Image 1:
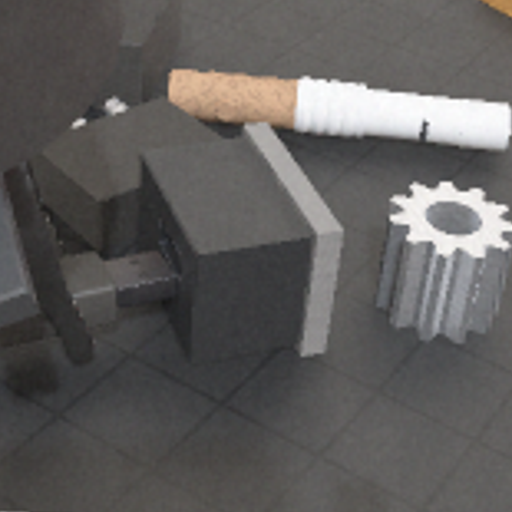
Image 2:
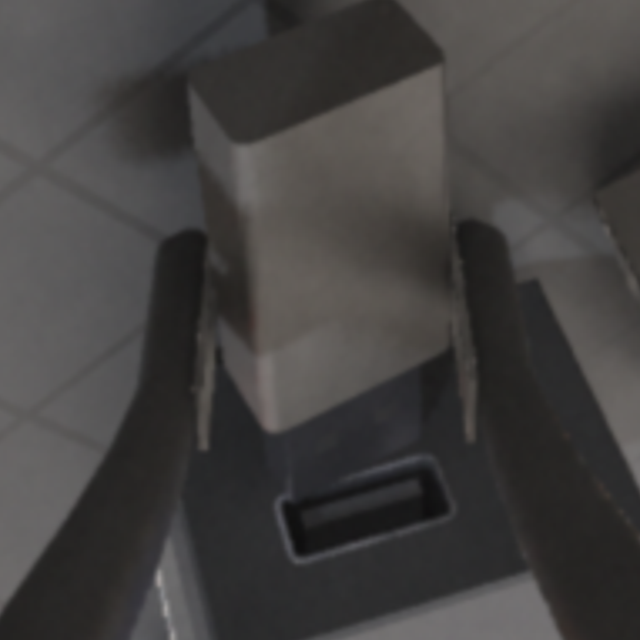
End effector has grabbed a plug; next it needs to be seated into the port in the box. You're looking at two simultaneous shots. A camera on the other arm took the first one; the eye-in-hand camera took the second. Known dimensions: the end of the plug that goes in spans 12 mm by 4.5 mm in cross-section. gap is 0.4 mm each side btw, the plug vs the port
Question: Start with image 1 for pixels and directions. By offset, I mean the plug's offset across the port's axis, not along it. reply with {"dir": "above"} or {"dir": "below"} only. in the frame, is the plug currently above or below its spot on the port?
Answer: {"dir": "below"}

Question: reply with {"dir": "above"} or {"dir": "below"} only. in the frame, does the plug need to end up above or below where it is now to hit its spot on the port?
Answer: {"dir": "above"}

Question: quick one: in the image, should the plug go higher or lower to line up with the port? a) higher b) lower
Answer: a

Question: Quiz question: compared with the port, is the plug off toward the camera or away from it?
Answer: Away from it

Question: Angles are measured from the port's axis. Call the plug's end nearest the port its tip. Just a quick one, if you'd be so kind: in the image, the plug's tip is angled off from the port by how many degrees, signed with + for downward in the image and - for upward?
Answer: -3°

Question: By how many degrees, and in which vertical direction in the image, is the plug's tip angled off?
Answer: 3° up
